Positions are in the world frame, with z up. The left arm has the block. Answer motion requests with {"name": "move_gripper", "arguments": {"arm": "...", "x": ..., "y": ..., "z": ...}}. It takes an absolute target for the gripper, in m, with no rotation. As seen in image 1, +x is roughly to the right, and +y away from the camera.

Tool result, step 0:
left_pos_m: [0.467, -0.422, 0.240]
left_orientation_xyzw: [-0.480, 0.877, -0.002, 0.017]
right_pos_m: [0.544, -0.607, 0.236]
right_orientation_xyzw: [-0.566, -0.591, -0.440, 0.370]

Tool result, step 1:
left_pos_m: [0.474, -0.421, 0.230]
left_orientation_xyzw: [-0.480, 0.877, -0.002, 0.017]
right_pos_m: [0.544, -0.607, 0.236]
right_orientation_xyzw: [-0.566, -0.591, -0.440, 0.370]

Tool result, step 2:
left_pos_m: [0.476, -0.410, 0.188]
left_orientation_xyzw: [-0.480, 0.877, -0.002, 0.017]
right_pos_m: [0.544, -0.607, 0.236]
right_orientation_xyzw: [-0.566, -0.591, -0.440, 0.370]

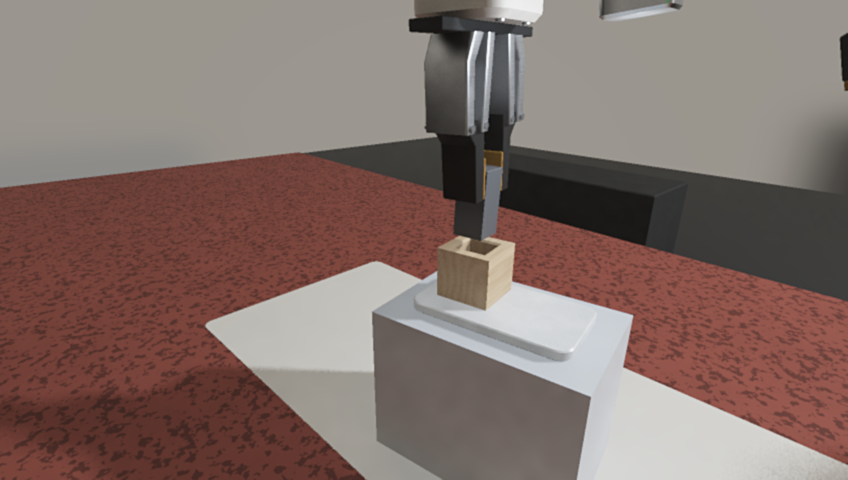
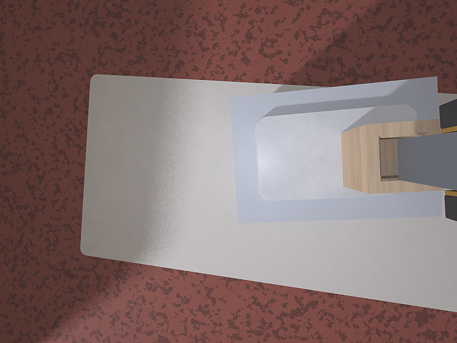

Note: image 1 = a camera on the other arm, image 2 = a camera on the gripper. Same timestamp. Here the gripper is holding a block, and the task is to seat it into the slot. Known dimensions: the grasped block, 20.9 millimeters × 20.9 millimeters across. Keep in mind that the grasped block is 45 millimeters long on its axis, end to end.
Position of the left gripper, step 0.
[0.467, -0.422, 0.240]

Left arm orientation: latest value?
[-0.480, 0.877, -0.002, 0.017]

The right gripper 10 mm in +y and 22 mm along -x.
{"name": "move_gripper", "arguments": {"arm": "right", "x": 0.522, "y": -0.597, "z": 0.236}}
